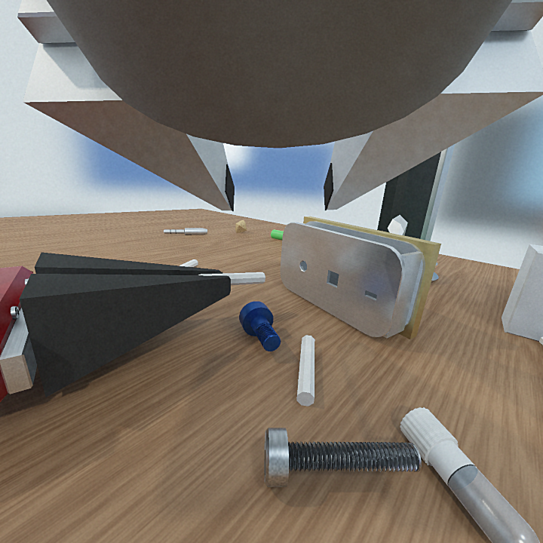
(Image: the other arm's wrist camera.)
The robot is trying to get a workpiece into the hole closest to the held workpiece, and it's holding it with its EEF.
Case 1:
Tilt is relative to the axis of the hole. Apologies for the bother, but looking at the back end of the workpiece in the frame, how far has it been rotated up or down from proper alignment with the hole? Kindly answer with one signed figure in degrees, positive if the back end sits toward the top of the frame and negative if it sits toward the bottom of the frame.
+7°
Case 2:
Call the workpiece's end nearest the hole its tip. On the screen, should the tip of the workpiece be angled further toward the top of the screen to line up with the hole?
Yes
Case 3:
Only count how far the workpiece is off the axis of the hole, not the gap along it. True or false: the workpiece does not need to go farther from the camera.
False
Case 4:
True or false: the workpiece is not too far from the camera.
True
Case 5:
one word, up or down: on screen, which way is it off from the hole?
down
